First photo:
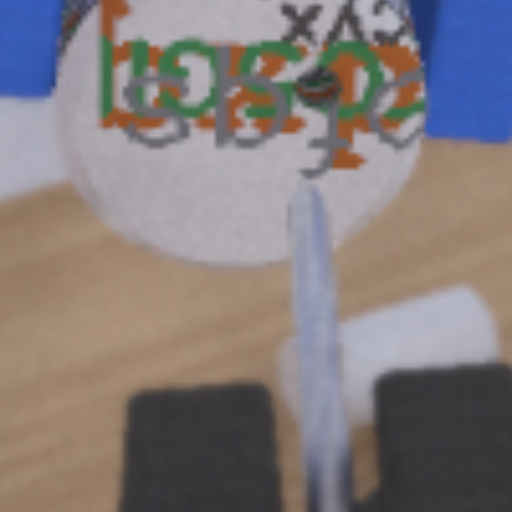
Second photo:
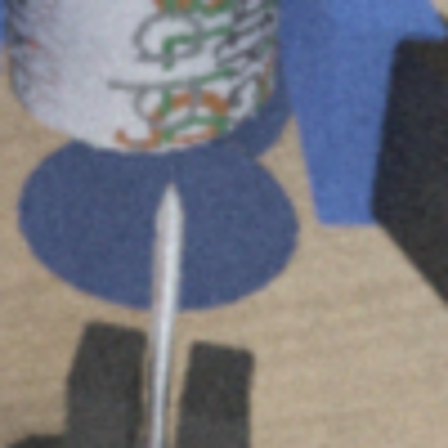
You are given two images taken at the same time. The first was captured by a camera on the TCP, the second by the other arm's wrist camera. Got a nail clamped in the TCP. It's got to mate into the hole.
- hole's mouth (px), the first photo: (318, 88)
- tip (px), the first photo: (305, 178)
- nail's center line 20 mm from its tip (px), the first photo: (317, 331)
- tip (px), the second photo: (171, 185)
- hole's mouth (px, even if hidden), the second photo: (191, 98)
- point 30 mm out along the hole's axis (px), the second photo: (182, 299)
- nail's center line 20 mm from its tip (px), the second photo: (163, 312)
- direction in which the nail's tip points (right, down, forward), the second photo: [0.04, -0.89, -0.46]
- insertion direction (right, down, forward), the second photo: [0.01, -0.88, -0.47]
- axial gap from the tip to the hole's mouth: 12.8 mm
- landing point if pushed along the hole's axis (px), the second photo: (175, 94)
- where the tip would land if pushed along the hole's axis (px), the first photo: (295, 95)
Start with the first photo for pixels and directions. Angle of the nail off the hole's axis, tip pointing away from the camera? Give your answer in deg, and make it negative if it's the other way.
1
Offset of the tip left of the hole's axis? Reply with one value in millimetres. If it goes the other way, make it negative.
1.9
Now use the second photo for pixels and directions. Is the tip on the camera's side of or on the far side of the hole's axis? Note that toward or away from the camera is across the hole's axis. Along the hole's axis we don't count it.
far side
